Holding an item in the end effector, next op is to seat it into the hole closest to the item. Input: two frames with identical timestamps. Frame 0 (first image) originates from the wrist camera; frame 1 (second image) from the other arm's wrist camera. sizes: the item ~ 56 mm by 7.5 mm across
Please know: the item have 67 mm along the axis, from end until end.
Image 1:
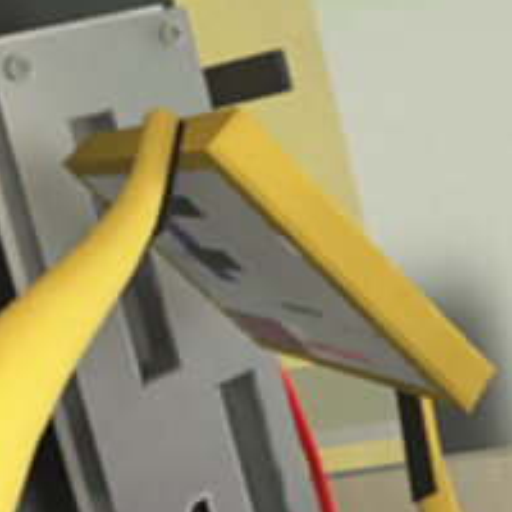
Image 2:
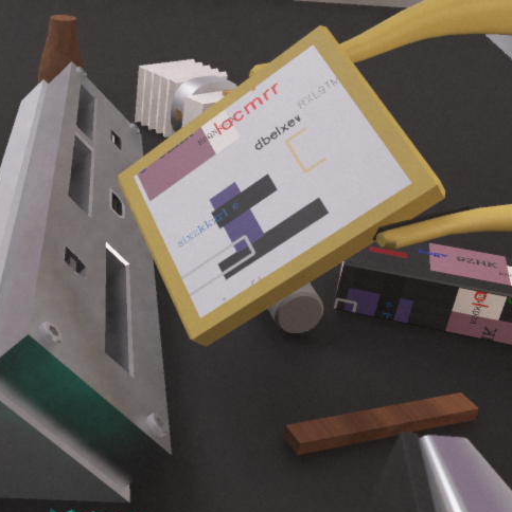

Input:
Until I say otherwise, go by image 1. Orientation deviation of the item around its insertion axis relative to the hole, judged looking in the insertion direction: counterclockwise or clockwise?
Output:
counterclockwise
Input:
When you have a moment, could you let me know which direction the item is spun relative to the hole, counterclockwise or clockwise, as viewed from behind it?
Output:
Counterclockwise
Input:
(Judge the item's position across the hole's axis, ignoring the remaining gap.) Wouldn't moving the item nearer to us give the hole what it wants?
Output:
Yes
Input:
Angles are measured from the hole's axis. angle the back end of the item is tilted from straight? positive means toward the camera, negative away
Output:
+4.2°
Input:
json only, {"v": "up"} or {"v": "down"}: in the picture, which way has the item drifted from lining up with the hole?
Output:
{"v": "up"}
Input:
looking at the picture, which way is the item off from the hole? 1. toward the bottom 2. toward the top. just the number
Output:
2
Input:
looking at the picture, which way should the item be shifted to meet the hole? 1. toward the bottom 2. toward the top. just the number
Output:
1
